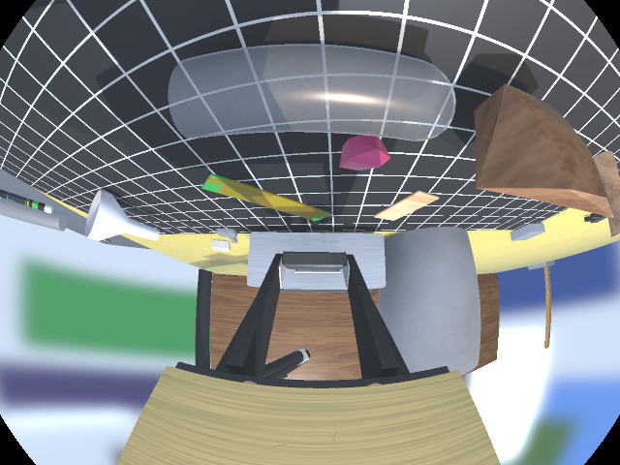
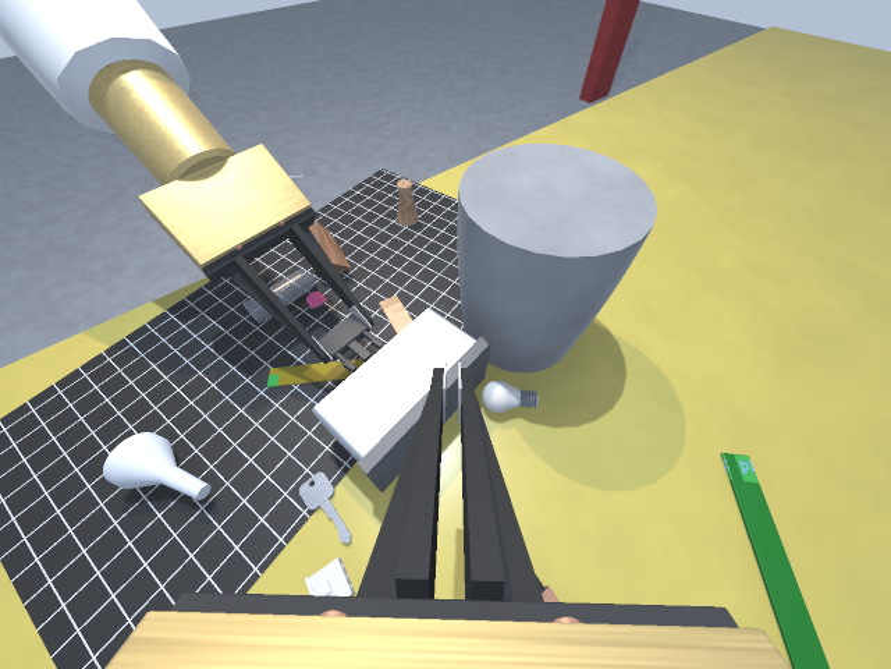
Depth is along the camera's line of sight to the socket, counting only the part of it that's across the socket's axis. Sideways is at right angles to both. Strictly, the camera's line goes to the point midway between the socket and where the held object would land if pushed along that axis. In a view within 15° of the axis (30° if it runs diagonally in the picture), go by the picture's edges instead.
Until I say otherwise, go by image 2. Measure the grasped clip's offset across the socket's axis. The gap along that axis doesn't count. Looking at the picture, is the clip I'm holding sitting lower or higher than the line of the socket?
lower
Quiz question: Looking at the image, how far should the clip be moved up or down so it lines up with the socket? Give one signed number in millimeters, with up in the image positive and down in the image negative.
+3 mm
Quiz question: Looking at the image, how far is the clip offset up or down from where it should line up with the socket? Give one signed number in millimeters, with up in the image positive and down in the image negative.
-3 mm
